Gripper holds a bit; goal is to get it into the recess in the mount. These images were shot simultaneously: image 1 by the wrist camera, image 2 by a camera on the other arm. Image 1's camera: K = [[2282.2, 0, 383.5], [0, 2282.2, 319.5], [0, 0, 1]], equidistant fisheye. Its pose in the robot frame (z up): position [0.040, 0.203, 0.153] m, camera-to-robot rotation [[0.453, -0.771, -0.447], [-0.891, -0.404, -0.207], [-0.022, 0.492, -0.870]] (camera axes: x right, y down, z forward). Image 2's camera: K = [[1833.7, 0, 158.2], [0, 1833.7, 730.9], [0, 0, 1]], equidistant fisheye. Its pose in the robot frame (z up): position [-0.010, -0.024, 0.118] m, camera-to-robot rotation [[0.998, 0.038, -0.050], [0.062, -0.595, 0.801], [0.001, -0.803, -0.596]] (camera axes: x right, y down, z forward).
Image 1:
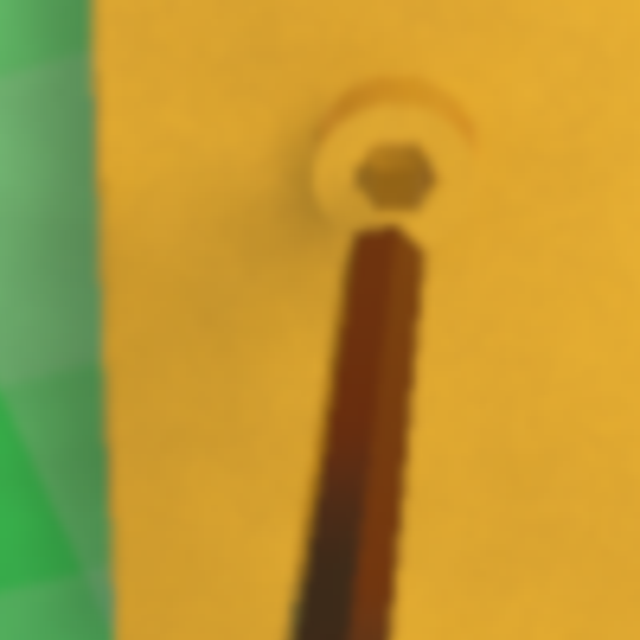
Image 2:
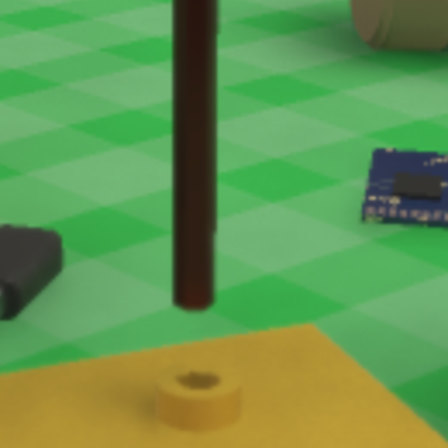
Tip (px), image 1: [384, 257]
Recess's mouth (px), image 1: [396, 179]
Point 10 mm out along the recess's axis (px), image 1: [393, 252]
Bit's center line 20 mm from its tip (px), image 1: [363, 432]
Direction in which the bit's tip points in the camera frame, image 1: [0.06, -0.48, 0.87]
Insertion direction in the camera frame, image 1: [0.02, -0.49, 0.87]
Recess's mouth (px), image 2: [198, 379]
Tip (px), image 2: [193, 305]
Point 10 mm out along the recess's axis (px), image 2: [199, 303]
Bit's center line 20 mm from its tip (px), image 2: [194, 144]
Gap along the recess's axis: 10 mm
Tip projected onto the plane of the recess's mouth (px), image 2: [192, 378]
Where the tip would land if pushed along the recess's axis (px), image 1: [387, 186]
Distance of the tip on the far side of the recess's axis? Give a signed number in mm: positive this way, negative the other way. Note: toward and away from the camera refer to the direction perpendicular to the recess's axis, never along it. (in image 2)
0
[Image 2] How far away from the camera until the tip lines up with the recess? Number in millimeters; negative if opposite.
0
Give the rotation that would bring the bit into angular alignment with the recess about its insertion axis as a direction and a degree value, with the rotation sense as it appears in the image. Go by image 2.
clockwise 14 deg
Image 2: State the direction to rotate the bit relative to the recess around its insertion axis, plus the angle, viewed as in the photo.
clockwise, 14°
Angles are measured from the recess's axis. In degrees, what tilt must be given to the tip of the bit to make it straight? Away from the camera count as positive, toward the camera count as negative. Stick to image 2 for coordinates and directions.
+2°
